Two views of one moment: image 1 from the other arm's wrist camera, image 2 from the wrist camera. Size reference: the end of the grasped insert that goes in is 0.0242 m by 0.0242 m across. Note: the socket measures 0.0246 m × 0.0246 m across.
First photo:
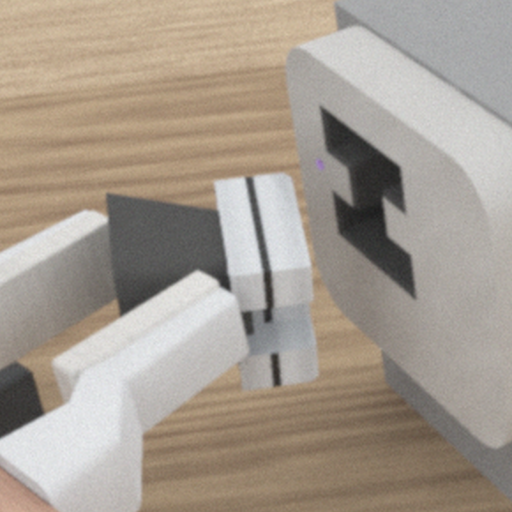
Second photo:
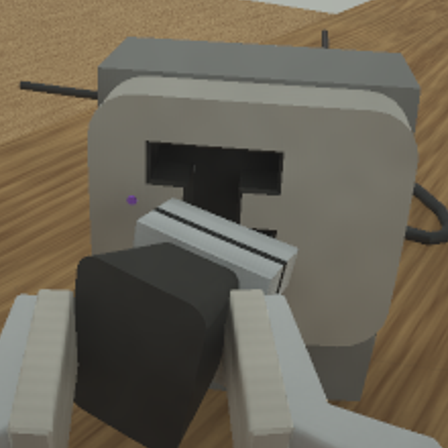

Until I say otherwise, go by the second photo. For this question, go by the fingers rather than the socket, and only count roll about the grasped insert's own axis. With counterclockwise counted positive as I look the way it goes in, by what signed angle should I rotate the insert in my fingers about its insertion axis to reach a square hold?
9°
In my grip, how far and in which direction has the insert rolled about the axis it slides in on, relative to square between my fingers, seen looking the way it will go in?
9° clockwise
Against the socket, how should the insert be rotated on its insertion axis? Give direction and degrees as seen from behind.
Anticlockwise 7°
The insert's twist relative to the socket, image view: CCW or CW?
CW
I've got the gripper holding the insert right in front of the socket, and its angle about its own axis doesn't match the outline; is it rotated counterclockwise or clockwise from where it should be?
It's rotated 7° clockwise from where it should be.
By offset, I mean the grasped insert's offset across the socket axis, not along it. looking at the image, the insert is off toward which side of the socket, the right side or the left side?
the right side
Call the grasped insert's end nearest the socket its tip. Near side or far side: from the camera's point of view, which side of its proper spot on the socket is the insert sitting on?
Far side
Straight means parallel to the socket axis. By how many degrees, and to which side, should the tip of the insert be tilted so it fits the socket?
22° to the left
